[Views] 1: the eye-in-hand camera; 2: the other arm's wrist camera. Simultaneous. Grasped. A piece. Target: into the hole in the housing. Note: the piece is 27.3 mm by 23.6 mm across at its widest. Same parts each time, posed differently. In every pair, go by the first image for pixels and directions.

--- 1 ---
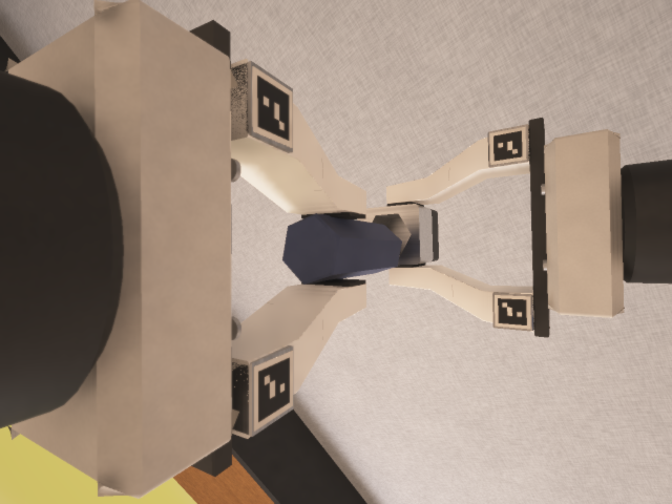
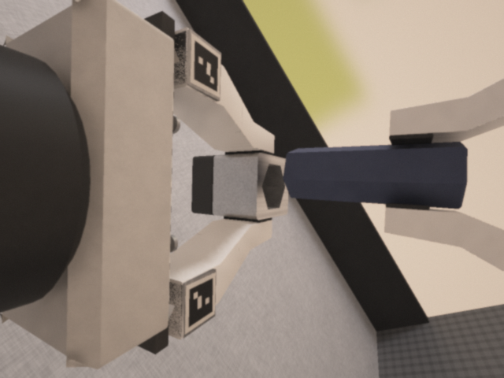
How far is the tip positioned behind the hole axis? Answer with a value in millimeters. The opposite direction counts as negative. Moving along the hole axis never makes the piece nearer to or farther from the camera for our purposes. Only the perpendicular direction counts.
0.2
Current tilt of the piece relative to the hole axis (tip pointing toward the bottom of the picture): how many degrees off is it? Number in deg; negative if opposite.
1.0
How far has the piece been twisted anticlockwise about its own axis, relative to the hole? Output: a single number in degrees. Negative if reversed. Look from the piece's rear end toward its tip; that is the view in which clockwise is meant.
16.6
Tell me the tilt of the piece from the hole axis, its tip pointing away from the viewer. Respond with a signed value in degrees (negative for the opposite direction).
0.2
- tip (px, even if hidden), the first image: (380, 249)

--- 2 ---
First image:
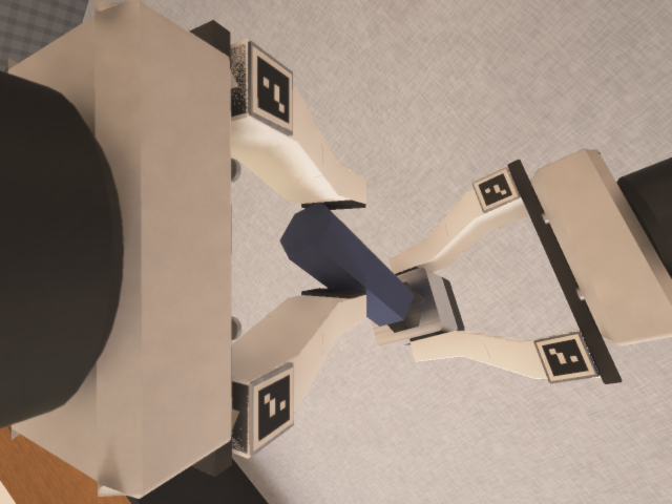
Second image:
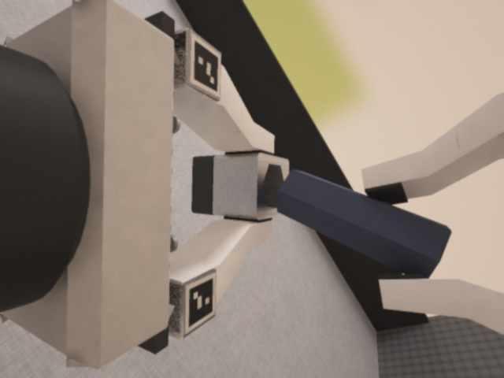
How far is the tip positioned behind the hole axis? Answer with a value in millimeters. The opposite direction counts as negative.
2.1
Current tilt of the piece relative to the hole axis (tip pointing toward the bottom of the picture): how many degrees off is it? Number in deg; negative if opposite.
17.9
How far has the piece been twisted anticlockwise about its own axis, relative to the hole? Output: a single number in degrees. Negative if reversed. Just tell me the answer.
-0.7
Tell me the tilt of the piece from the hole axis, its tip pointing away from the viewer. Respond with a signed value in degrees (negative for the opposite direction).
-8.9
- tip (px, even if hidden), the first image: (390, 303)

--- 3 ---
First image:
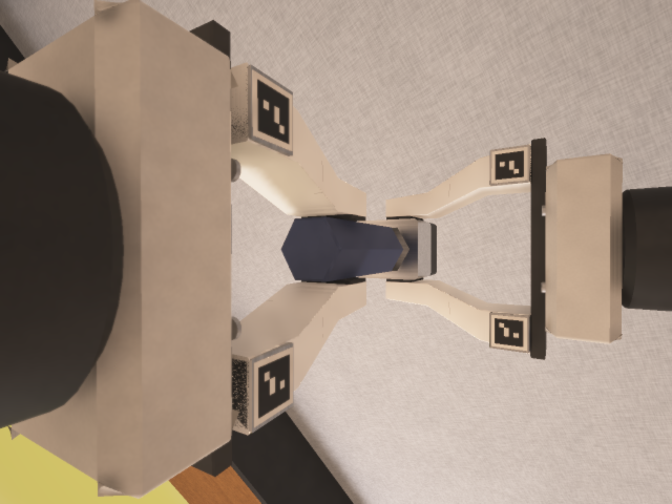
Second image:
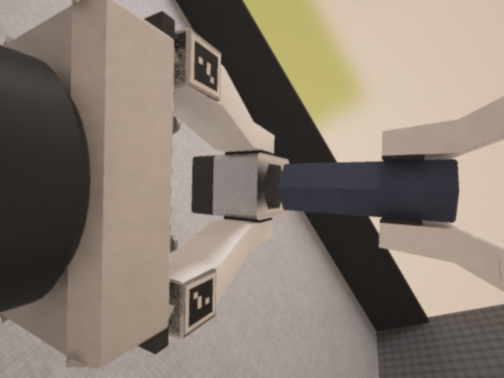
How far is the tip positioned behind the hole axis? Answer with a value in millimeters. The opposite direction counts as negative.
0.0
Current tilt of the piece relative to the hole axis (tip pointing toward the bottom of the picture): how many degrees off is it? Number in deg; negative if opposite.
0.0
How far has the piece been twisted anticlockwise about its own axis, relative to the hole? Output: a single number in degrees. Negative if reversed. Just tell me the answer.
0.0
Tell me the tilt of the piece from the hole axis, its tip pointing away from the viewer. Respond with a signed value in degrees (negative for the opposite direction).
0.0
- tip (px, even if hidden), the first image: (380, 249)
